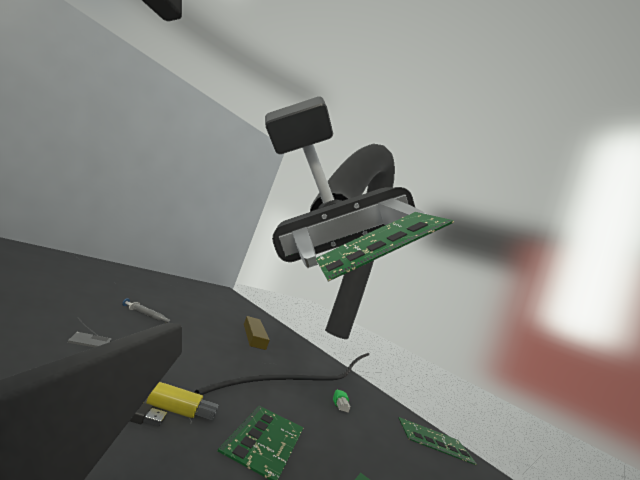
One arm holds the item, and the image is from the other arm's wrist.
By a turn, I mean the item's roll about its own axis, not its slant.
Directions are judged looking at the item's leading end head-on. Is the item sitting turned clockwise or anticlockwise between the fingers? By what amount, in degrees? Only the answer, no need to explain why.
Anticlockwise, 5 deg
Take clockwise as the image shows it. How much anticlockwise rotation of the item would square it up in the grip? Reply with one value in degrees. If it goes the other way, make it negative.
-5
